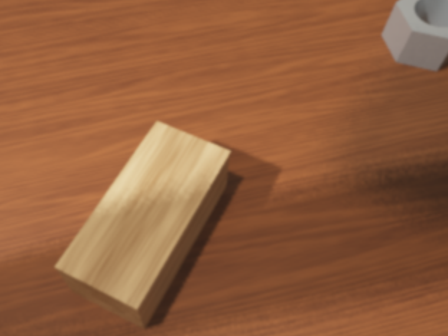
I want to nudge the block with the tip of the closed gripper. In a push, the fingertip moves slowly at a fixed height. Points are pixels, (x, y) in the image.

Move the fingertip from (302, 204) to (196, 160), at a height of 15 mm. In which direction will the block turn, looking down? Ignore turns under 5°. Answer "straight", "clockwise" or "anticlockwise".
anticlockwise
